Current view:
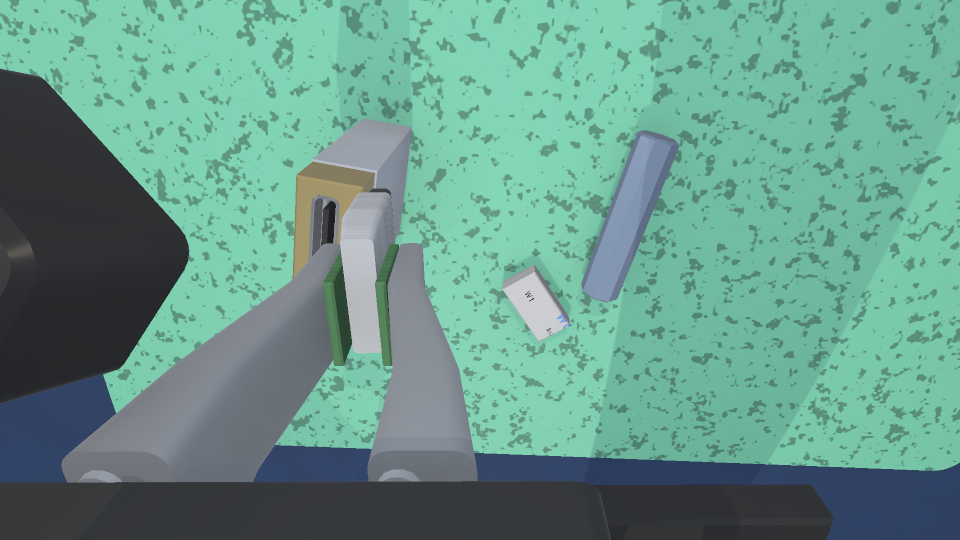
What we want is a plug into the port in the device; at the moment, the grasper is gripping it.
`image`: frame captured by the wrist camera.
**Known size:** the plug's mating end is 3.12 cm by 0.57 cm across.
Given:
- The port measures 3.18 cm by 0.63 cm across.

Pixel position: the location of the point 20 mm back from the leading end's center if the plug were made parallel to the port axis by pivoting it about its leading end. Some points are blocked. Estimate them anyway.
(367, 277)
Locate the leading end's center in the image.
(384, 244)
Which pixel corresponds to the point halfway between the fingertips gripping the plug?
(375, 282)
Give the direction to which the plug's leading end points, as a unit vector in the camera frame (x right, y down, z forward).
[0.00, -0.42, 0.91]
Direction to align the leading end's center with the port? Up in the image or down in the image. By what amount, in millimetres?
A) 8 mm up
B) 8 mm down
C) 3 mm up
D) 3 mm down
B
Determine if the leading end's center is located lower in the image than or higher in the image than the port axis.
higher
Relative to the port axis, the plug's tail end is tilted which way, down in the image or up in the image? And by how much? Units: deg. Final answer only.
0°
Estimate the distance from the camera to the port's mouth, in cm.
17.6 cm
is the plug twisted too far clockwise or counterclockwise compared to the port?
counterclockwise
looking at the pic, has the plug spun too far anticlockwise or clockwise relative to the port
anticlockwise
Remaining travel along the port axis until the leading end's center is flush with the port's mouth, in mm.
14 mm
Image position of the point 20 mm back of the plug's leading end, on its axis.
(371, 277)
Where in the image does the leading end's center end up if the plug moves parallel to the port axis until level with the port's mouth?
(394, 225)
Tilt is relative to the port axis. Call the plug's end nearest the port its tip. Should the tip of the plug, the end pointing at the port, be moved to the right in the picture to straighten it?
Yes
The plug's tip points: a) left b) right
a
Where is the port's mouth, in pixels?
(322, 249)
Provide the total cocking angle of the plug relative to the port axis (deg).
3
